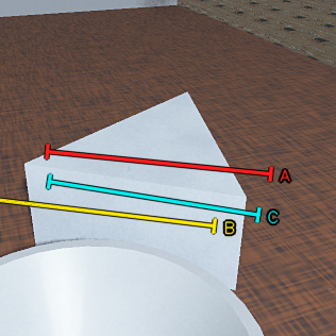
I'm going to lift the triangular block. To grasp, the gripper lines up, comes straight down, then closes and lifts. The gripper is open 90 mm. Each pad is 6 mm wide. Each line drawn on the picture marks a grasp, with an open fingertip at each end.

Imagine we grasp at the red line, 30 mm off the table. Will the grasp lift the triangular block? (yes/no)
yes
